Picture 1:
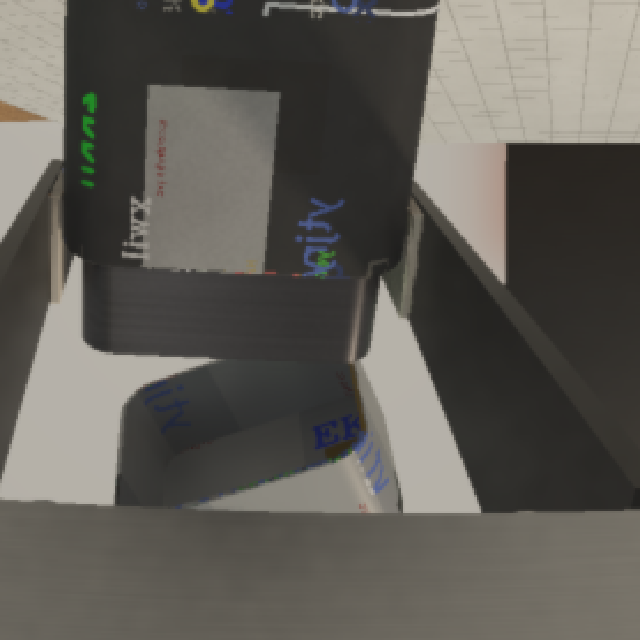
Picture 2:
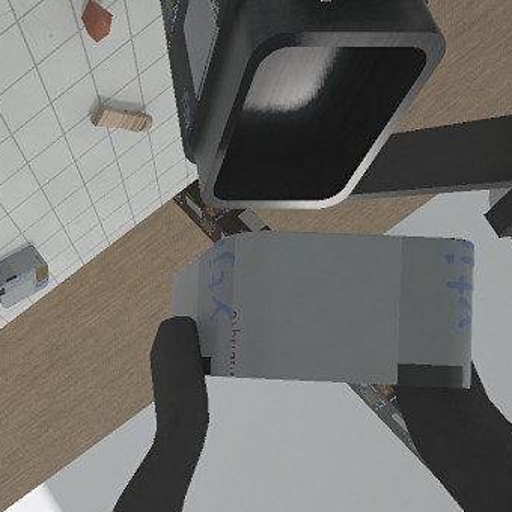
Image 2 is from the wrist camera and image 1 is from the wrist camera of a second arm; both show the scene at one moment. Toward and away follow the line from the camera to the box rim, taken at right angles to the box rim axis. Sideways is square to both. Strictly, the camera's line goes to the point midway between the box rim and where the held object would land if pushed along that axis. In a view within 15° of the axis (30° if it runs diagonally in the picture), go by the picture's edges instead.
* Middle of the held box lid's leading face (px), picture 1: (234, 418)
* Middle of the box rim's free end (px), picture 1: (225, 296)
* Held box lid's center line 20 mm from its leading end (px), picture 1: (271, 485)
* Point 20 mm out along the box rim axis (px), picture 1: (218, 390)
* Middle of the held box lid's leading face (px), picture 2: (294, 263)
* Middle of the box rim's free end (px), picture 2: (305, 135)
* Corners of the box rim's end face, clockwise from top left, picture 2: (258, 32), (460, 32), (339, 208), (196, 208)
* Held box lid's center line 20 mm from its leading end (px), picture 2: (290, 362)
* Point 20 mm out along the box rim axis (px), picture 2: (326, 204)
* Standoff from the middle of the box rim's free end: 32 mm
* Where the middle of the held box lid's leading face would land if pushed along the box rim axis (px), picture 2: (265, 149)
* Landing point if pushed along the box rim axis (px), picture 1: (246, 274)
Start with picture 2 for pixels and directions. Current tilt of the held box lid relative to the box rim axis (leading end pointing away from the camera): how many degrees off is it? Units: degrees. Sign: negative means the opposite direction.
-21.3
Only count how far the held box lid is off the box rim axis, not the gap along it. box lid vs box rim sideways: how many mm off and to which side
9 mm, left
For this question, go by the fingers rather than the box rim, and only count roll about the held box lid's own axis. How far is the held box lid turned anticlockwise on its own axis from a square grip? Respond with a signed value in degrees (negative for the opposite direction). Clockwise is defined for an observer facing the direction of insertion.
0.6
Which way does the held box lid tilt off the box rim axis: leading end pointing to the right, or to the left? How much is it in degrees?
Right, 15.5°
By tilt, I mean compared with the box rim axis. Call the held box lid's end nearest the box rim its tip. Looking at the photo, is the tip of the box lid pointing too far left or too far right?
It's pointing too far right.
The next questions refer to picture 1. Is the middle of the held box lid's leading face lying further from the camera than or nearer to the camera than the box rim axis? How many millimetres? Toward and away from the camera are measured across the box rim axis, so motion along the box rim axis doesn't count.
Further, 8 mm
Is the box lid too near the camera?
No
